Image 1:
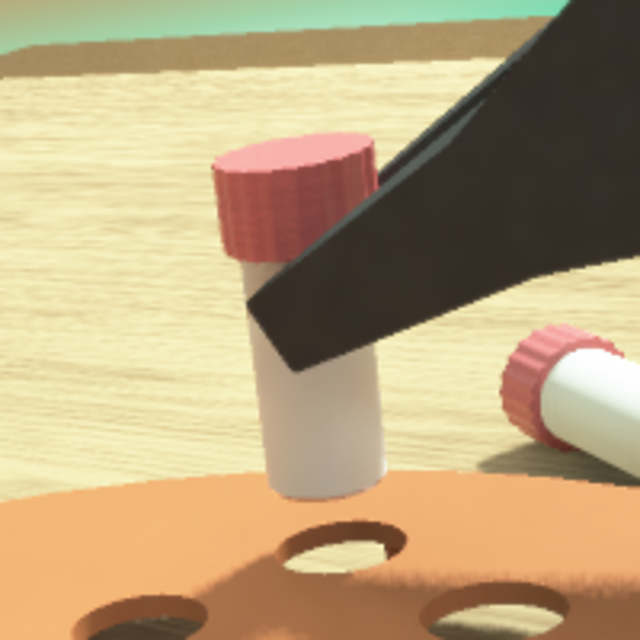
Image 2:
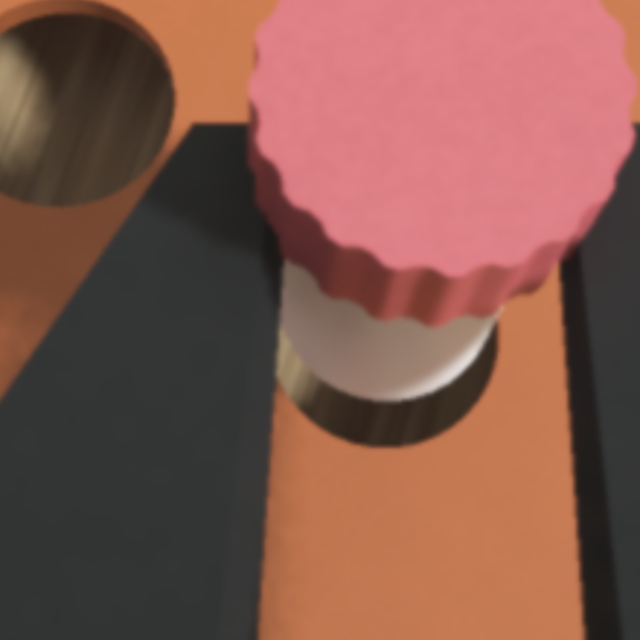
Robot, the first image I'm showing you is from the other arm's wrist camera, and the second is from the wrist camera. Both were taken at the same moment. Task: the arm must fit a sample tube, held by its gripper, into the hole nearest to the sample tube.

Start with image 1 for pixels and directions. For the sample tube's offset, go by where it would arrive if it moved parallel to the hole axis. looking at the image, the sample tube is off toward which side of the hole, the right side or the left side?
the left side
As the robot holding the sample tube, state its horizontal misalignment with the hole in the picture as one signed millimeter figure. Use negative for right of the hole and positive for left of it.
+0.8 mm
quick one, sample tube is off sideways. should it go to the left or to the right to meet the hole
to the right
